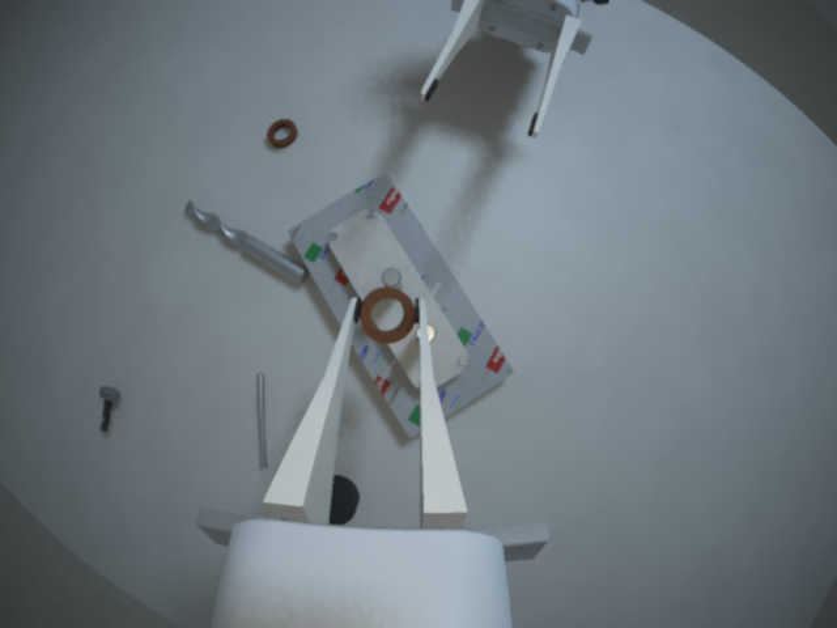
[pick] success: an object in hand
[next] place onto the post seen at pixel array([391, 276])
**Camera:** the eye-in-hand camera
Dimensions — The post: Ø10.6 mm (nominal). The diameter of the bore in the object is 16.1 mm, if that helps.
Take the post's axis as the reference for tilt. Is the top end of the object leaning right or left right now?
Right

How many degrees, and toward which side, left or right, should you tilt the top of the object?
12 degrees, left

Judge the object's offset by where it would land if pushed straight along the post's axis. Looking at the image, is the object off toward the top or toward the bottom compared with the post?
It's off toward the bottom of the image.

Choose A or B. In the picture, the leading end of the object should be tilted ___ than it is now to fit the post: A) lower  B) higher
A

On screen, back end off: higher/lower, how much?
Lower, 17°
